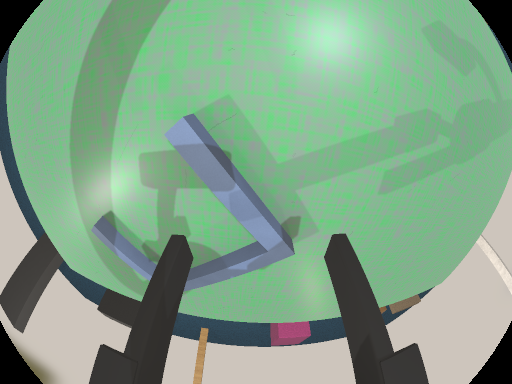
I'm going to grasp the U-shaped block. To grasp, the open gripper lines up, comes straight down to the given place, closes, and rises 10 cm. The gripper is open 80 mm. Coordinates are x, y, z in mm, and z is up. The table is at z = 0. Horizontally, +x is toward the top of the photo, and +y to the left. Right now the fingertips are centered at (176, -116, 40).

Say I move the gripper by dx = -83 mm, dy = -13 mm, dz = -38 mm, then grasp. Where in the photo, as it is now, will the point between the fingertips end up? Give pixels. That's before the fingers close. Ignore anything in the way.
(270, 274)

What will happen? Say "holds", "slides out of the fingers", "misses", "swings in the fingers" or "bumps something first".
bumps something first
